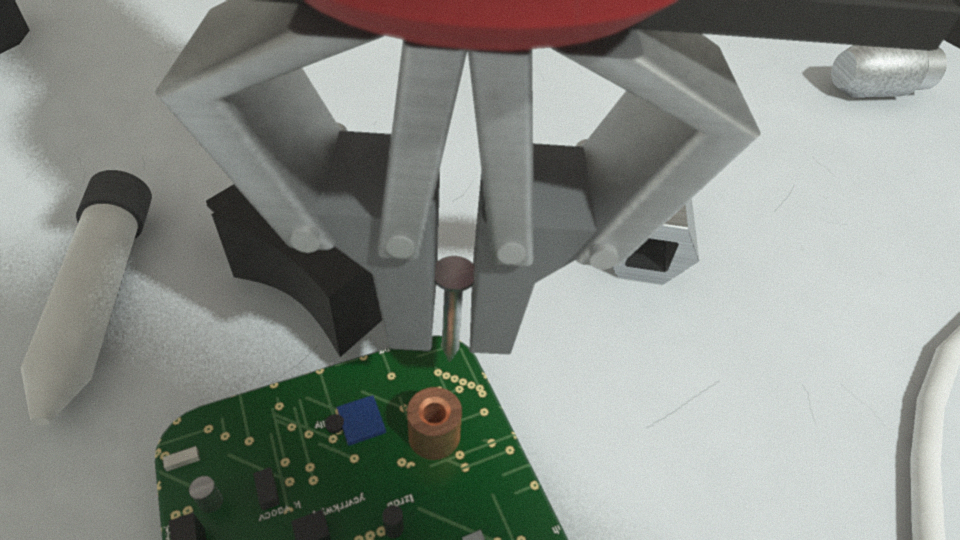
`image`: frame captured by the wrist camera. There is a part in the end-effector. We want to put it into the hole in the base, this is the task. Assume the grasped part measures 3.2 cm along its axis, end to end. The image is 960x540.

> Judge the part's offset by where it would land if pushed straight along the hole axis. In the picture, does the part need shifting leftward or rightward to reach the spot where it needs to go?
It needs shifting leftward.
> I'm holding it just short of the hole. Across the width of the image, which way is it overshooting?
To the right.
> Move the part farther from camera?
No
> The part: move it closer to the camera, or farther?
Closer
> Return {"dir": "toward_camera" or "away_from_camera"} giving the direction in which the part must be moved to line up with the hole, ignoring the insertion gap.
{"dir": "toward_camera"}
